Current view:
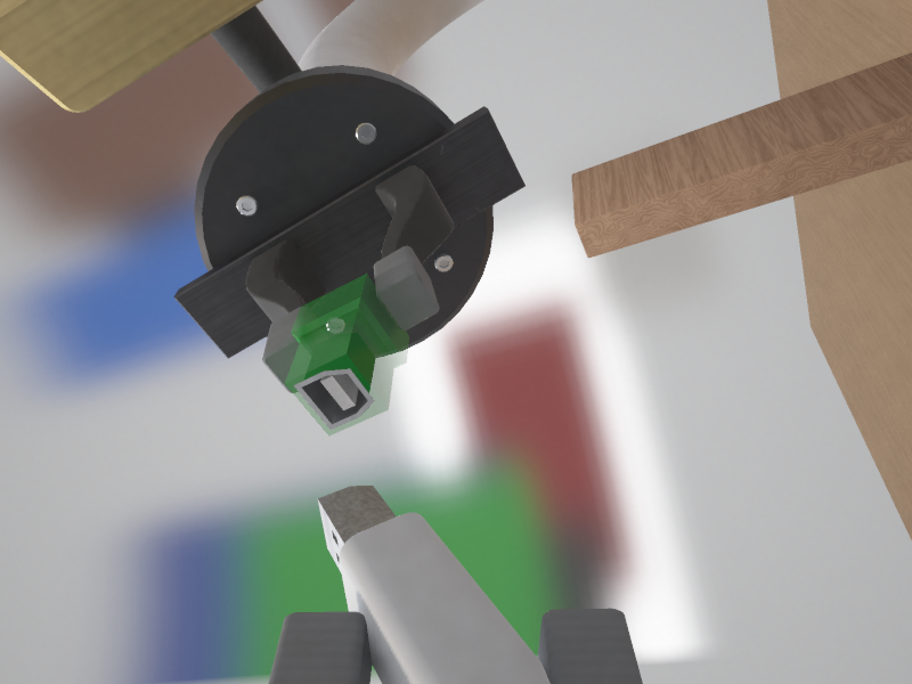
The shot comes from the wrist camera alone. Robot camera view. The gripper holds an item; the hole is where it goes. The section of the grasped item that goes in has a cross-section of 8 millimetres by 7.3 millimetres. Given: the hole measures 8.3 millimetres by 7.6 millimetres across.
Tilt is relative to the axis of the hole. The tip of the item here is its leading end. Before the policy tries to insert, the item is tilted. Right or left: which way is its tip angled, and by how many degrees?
Left, 25.7 degrees

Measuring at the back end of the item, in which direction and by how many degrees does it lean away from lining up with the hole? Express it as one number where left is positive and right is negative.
-25.7°

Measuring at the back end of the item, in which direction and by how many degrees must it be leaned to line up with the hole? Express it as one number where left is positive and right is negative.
+25.7°

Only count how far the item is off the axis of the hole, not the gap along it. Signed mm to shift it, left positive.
5 mm

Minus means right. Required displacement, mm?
5 mm

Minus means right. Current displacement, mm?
-5 mm

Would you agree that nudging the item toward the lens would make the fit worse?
No

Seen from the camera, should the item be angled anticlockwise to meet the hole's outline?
Yes

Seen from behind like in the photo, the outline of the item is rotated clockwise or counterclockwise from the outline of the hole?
clockwise

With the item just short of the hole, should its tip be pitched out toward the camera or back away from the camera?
Out toward the camera

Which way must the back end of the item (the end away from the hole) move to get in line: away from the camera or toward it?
Away from the camera

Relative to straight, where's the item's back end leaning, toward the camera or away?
It's leaning toward the camera.
